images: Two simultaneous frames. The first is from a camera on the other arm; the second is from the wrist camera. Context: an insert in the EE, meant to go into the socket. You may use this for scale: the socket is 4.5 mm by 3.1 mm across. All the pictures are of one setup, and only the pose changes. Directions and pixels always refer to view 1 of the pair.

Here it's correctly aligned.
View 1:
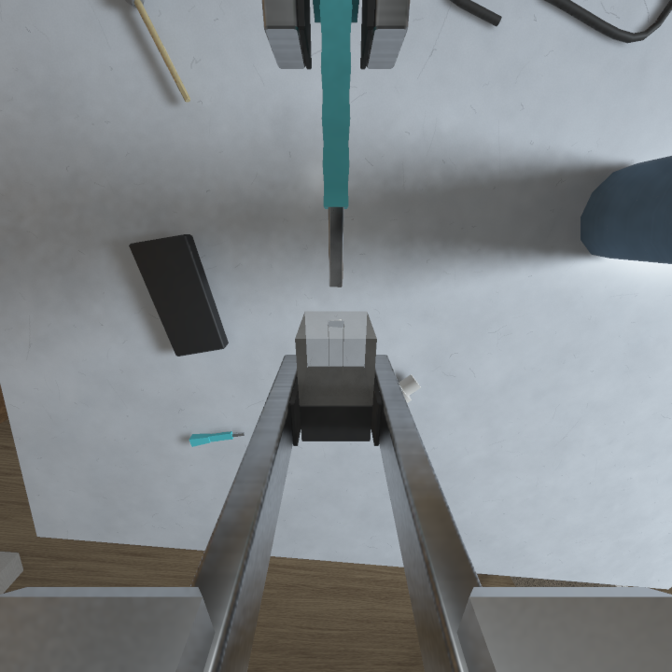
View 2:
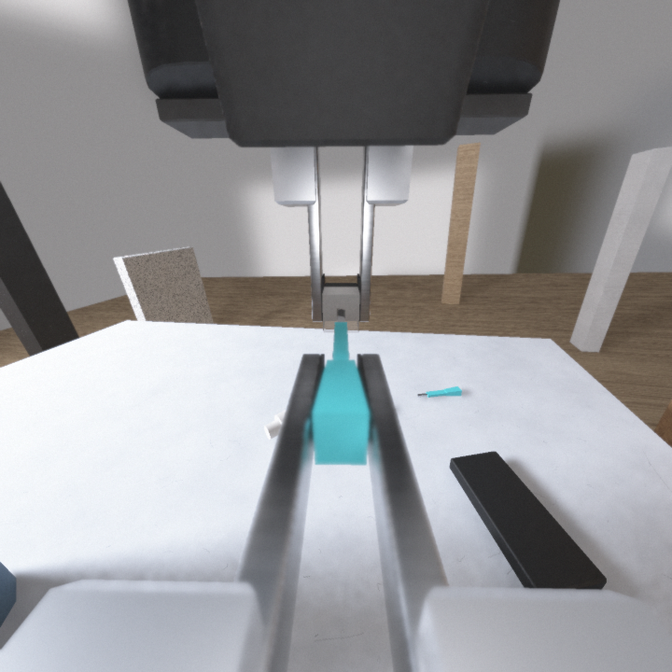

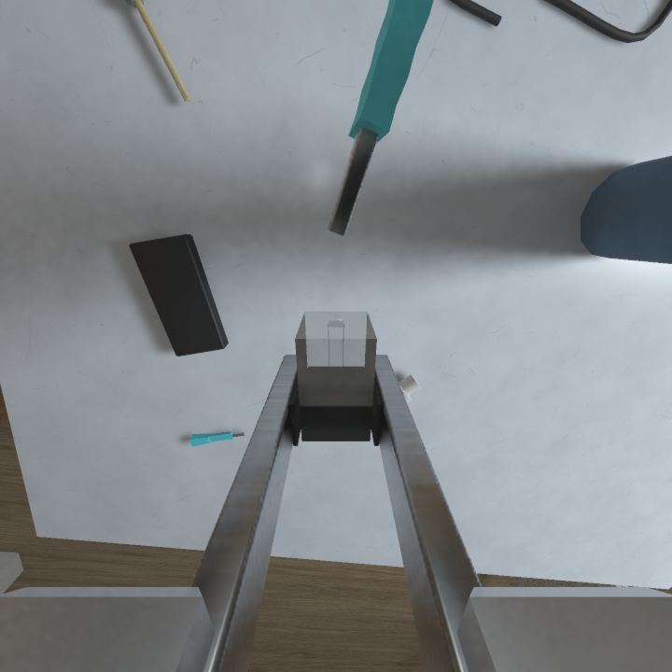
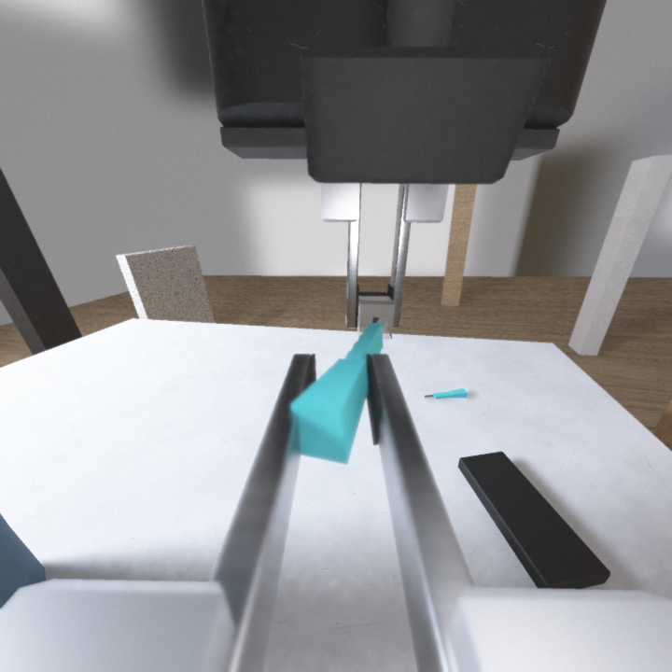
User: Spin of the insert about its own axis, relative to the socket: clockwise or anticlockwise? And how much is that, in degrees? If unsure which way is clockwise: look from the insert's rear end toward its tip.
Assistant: 8 deg anticlockwise
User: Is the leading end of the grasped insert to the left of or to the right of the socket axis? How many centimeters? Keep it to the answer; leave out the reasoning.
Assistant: 0.01 cm left
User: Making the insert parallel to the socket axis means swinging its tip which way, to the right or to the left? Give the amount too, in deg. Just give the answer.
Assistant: 19 deg right
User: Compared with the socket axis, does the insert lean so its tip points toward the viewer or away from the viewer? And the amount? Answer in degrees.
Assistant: 1 deg toward
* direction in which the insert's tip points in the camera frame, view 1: [-0.32, 0.87, 0.36]

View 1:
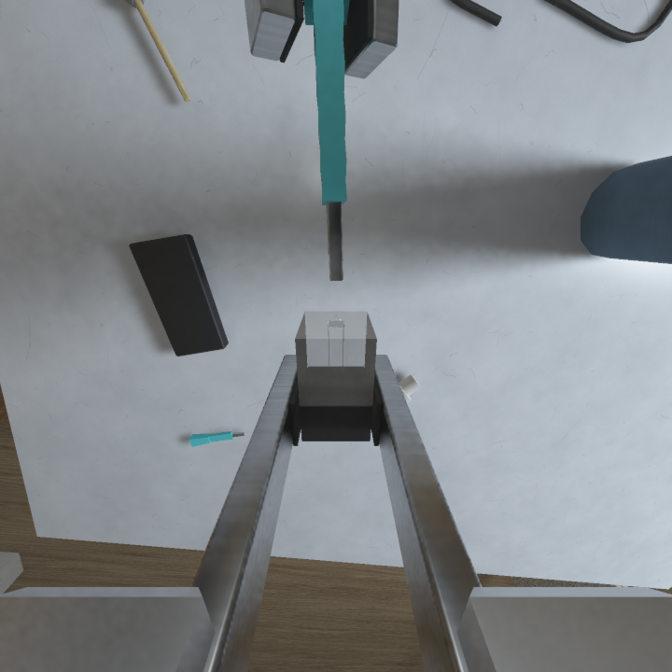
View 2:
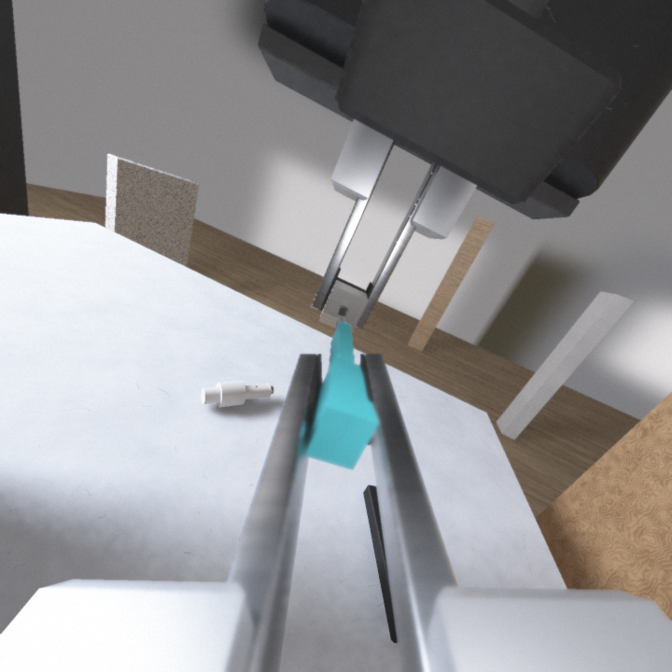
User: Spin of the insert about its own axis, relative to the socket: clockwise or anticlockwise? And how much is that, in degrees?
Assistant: 3 deg anticlockwise
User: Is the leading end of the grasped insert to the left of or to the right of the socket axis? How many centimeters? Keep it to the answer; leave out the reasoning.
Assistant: 0.01 cm right
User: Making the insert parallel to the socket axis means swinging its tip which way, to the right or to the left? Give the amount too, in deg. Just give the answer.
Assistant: 2 deg left
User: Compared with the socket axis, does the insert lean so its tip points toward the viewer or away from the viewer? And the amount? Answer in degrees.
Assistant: 1 deg toward
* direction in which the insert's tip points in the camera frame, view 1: [0.04, 0.93, 0.38]

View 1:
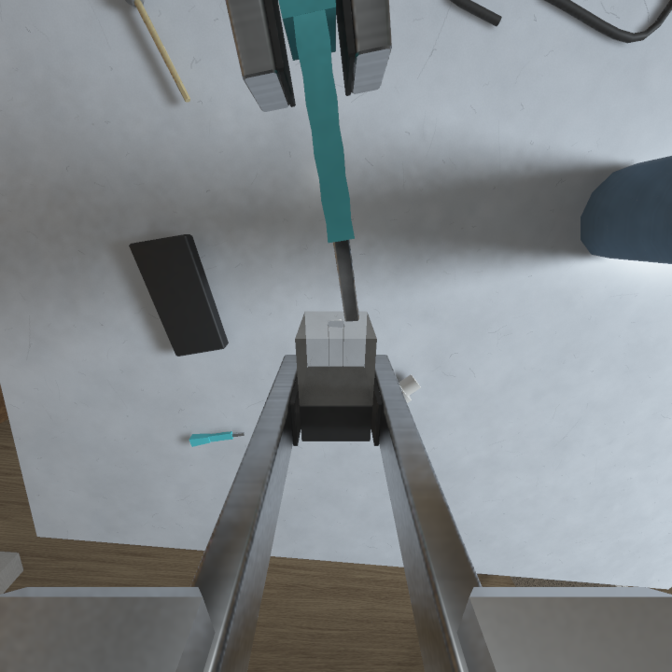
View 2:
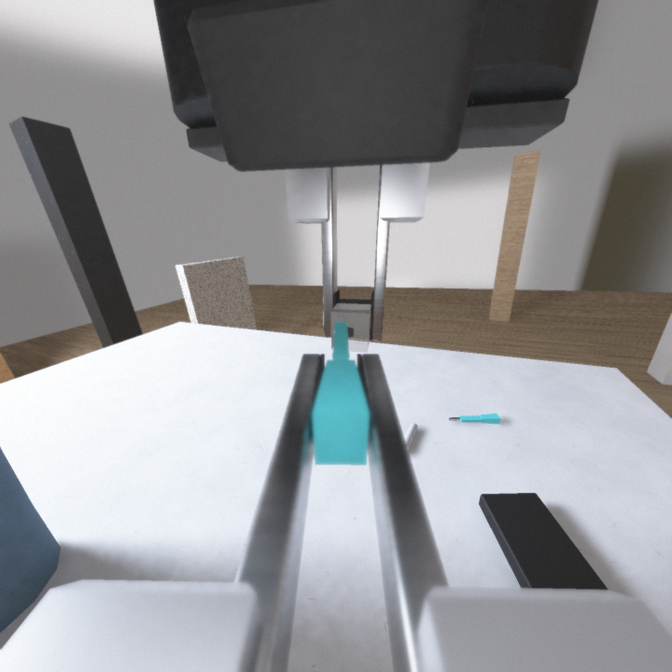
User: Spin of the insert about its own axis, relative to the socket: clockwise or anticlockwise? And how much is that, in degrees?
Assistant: 0 deg
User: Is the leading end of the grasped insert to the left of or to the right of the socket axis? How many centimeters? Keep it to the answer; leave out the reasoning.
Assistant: 0.31 cm right
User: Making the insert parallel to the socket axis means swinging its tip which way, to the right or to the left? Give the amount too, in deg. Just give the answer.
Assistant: 9 deg left
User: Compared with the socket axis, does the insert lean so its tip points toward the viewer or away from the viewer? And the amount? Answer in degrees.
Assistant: 2 deg toward
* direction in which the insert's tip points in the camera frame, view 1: [0.16, 0.92, 0.35]

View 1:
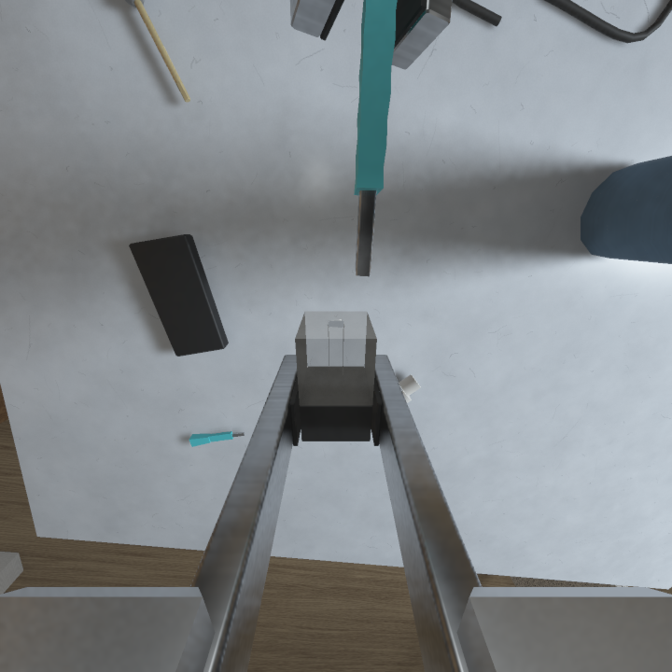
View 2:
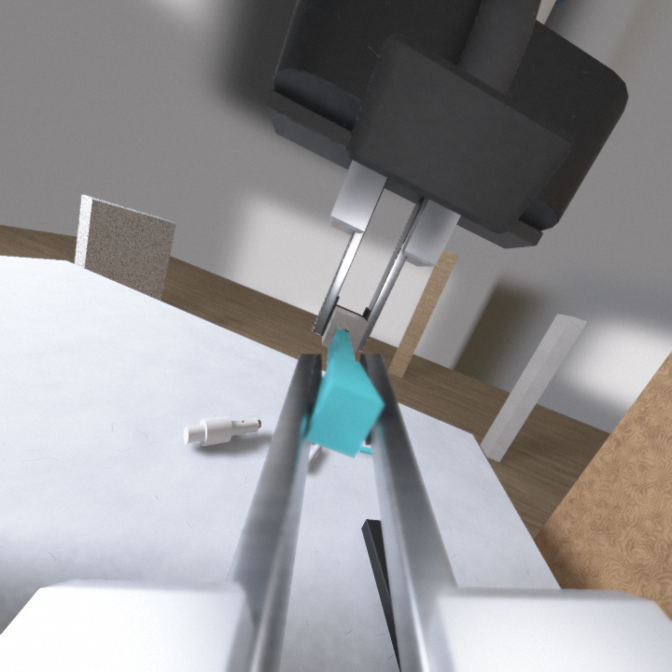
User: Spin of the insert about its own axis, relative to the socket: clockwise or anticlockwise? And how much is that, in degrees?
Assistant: 1 deg clockwise
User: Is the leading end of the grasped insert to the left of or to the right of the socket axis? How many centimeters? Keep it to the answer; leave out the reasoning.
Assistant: 0.49 cm right
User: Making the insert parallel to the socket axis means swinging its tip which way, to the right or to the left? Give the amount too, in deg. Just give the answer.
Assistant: 1 deg right
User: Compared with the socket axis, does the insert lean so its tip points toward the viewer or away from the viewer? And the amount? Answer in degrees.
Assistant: 2 deg toward
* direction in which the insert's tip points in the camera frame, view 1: [-0.02, 0.93, 0.37]
